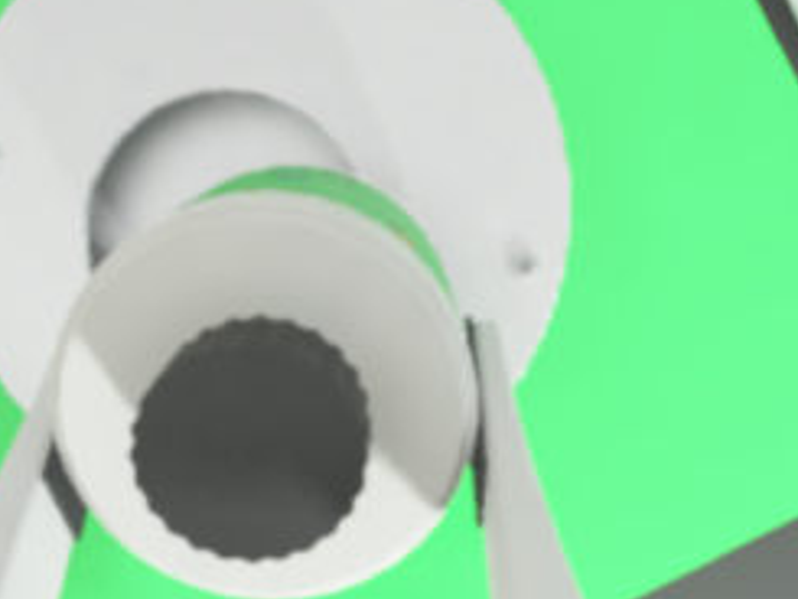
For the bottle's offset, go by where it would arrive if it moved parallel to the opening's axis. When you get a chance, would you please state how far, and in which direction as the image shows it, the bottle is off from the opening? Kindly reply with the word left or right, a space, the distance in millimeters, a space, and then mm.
right 15.9 mm
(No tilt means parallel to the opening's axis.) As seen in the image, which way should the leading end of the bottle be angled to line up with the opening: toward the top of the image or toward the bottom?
bottom
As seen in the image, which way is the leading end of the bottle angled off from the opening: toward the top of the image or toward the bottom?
top
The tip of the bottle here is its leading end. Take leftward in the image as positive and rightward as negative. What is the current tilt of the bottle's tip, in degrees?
3°
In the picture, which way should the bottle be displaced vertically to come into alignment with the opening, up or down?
Up
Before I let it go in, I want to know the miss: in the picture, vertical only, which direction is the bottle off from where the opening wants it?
Down
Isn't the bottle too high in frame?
No
